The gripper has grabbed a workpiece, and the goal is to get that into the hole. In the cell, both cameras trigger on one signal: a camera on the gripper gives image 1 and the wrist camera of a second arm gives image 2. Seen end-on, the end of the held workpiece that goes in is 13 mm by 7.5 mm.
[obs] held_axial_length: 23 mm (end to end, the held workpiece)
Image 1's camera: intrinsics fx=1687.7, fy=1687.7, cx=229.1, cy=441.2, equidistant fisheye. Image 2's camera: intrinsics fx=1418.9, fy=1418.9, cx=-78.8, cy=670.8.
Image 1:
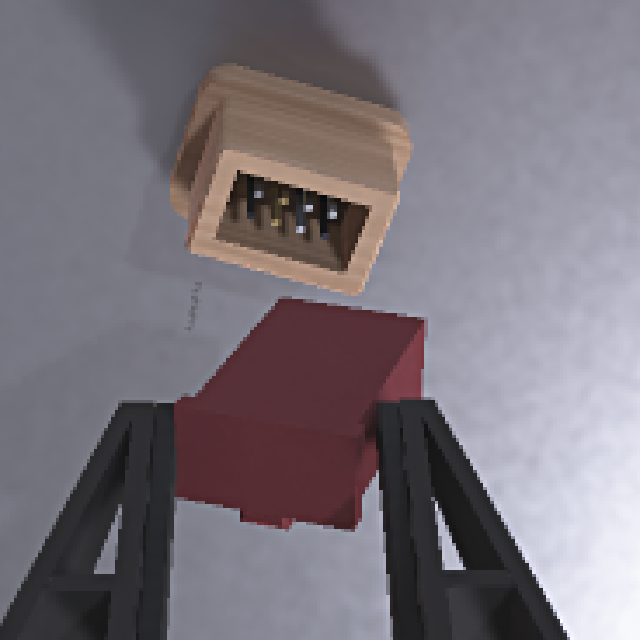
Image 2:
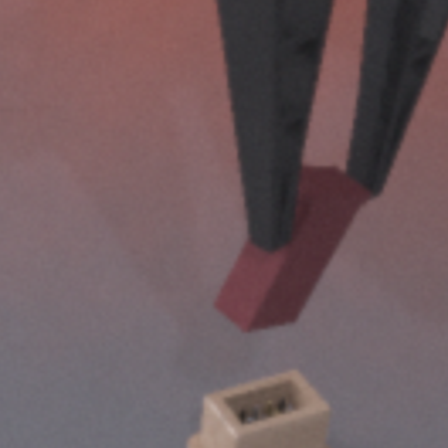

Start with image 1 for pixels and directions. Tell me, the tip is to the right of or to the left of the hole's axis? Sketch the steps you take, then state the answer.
Tip at [352, 345], hole at [292, 223]
Gap along the axis ≈ 19.1 mm
Pushed straight in, it lands at [342, 234]
Its miss has a component of 49.7 px to the right
Scale that way ≈ 10.41 px/mm
Offset = 49.7 / 10.41 = 4.8 mm
Answer: Right
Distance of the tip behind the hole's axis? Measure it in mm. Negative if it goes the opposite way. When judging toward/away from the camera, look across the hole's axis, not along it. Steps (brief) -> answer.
Image 1: tip at [352, 345], hole at [292, 223]
Image 2: tip at [253, 315], hole at [267, 401]
Let g be the gap along the axis, d the offset away from image 1's camera, and s the offset to the right in image 1
s ≈ 4.8 mm
In image 1 it looks 10.8 mm out along the axis: 0.5 g + 0.87 d - 0.03 s = 10.8
In image 2 it looks 13.2 mm out along the axis: 0.79 g + 0.36 d - 0.5 s = 13.2
Solving: g = 19.0 mm, d = 1.7 mm
Answer: 1.7
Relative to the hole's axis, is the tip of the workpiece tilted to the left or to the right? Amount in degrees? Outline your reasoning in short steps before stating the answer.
Tip at [352, 345]
20 mm back along its center line: [278, 448]
If it were straight, that would be at [364, 490]
The difference has a component of 83.8 px to the left
At about 12.96 px/mm, that's 83.8 / 12.96 = 6.5 mm
Its tail end leans asin(6.5 / 20) = 19° that way, so its tip points to the right
Answer: Right, 19°
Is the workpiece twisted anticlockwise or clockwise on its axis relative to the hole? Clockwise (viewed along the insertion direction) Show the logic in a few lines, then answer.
Across its tip, its midline runs from [281, 334] to [424, 357]
Matched to the hole, that would run from [285, 313] to [420, 377]
So it's rolled about 18° anticlockwise
Answer: Anticlockwise
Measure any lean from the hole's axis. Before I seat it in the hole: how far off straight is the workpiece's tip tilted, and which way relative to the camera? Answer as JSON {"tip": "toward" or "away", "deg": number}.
{"tip": "away", "deg": 11}
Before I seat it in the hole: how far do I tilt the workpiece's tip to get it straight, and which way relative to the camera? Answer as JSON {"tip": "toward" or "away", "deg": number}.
{"tip": "toward", "deg": 11}
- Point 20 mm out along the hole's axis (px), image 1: [296, 339]
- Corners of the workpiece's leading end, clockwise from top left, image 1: [282, 295], [427, 317], [422, 396], [281, 372]
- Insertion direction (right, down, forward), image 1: [0.01, -0.61, 0.79]
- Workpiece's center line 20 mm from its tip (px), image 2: [314, 202]
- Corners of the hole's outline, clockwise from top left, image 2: [221, 398], [291, 378], [314, 405], [243, 425]
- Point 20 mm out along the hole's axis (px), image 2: [282, 302]
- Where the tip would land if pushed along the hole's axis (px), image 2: [241, 410]
